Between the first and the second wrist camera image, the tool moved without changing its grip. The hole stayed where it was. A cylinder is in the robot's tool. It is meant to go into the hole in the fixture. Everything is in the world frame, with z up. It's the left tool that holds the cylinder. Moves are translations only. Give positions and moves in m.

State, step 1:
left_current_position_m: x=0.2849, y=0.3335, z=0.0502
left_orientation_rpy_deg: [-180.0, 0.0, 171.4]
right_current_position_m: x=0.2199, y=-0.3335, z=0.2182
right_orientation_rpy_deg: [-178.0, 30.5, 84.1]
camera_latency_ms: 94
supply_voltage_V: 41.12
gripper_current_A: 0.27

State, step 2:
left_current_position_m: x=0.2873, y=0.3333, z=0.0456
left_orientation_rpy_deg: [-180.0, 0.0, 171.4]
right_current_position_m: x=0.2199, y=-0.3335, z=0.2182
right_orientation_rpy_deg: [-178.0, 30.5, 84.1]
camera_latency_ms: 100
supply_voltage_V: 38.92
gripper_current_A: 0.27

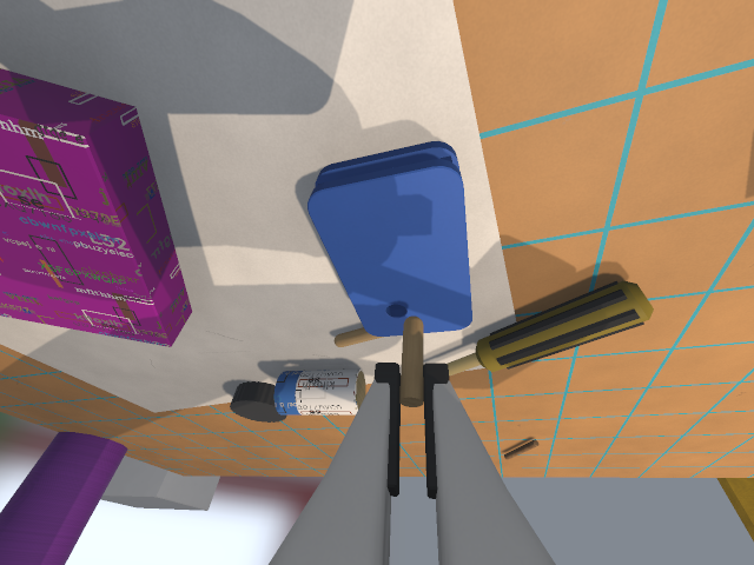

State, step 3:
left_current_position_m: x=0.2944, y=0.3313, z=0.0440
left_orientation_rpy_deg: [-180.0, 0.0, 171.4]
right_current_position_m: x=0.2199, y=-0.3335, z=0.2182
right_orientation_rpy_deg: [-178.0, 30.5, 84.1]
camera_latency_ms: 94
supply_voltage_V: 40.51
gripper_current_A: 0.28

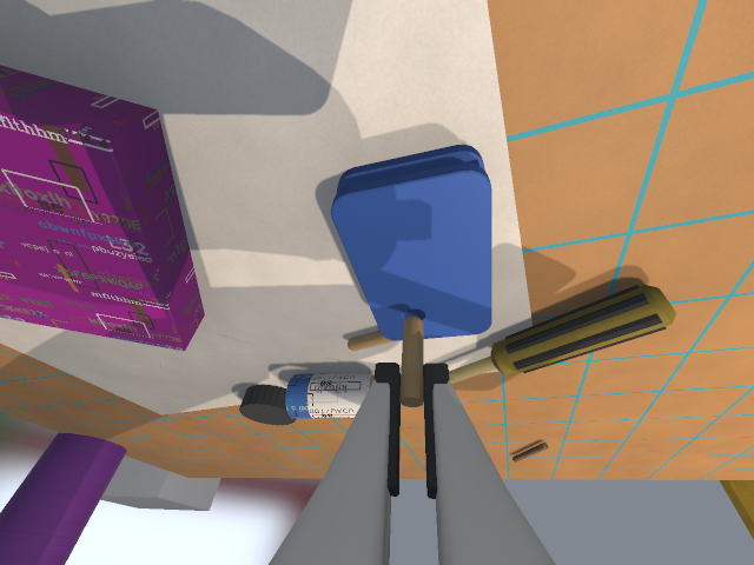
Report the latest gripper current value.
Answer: 0.28 A
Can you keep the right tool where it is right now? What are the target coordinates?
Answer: x=0.2199, y=-0.3335, z=0.2182
